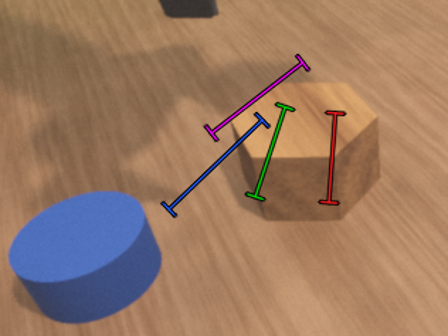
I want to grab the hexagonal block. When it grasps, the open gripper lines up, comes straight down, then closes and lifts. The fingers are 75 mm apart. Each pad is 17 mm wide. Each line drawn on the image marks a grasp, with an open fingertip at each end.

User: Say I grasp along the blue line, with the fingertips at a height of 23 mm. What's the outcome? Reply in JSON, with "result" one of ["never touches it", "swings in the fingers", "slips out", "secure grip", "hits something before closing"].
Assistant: {"result": "hits something before closing"}
